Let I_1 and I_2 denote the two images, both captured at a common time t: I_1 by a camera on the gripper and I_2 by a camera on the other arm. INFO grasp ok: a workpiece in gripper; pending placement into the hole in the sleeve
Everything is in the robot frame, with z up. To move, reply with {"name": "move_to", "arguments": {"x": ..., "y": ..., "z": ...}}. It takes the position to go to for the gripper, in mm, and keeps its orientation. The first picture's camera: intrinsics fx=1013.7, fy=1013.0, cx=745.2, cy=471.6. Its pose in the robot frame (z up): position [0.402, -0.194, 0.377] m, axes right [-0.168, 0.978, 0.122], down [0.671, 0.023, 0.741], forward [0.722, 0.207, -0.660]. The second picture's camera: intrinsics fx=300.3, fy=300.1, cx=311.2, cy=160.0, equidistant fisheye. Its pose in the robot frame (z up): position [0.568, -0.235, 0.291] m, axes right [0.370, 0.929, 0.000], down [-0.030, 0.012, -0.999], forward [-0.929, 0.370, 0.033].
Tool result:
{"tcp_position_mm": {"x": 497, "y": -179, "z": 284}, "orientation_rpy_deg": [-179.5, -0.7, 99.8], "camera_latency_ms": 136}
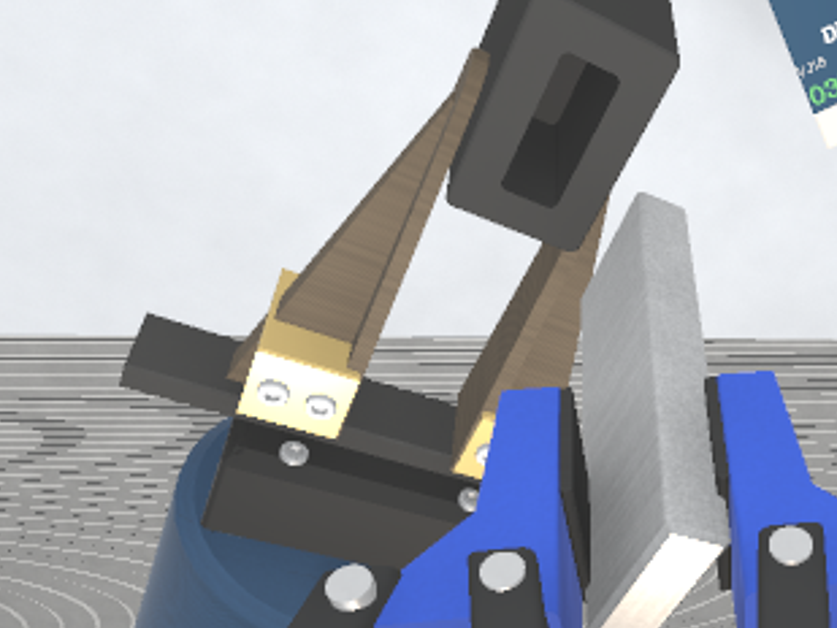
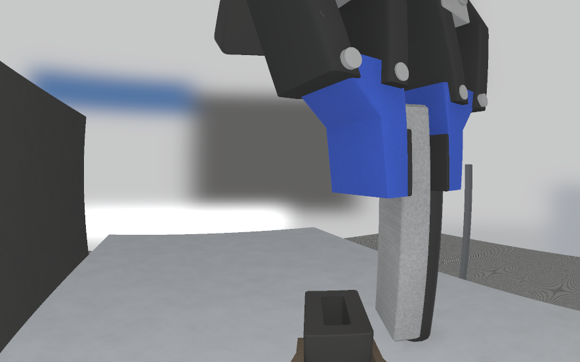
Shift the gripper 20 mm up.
{"name": "move_to", "arguments": {"x": 497, "y": -179, "z": 304}}
